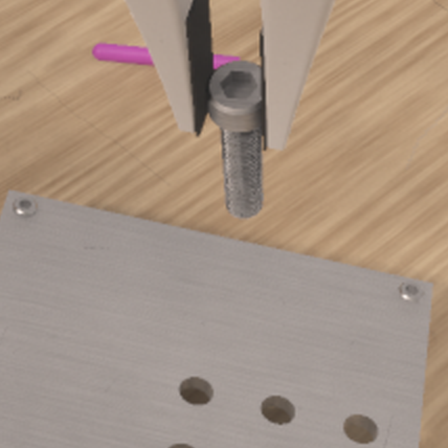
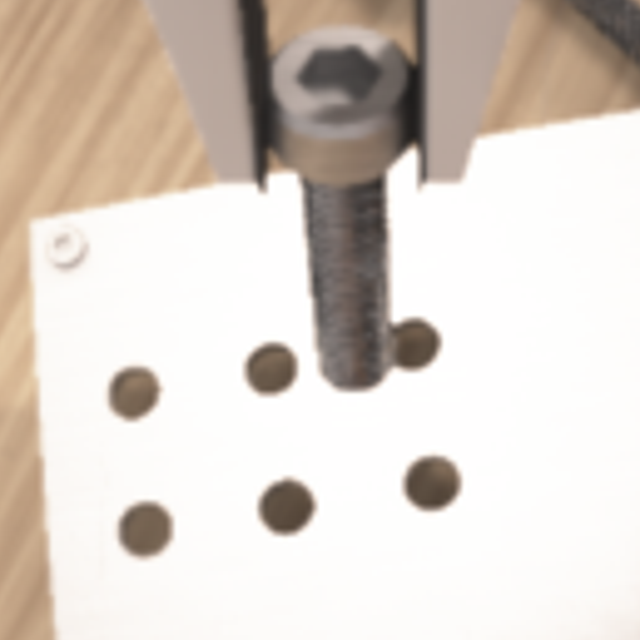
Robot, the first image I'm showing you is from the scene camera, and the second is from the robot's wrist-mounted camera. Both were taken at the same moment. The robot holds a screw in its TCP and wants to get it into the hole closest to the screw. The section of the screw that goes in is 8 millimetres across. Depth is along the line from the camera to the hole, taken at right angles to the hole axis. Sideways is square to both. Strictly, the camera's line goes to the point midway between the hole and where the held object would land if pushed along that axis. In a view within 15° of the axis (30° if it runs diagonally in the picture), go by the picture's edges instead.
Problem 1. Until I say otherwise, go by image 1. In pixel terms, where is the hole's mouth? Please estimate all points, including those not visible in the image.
x=196, y=391
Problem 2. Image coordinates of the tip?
x=244, y=203
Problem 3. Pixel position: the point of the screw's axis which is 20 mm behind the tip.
x=241, y=150
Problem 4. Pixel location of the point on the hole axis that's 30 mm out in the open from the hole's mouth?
x=217, y=312
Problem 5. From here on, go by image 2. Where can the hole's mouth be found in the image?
x=432, y=482
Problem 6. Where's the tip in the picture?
x=354, y=363
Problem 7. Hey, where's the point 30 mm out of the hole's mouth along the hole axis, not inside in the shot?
x=396, y=414
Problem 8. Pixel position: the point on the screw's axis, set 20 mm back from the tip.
x=347, y=241
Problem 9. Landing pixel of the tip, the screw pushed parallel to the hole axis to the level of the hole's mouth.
x=437, y=516
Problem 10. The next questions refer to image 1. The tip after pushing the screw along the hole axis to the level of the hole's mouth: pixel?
x=199, y=375
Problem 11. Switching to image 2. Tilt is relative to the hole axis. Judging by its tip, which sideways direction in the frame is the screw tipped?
Left
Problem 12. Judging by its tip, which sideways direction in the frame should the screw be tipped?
Right
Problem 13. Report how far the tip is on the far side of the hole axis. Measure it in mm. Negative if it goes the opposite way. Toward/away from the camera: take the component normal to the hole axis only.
-4
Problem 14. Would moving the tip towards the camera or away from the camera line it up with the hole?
Away
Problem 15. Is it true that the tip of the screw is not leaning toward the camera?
No
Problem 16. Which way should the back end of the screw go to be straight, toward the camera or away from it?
Toward the camera, by 9°.
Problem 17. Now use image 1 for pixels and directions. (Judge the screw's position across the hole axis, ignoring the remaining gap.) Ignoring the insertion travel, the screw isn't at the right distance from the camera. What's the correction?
Bring it closer to the camera.
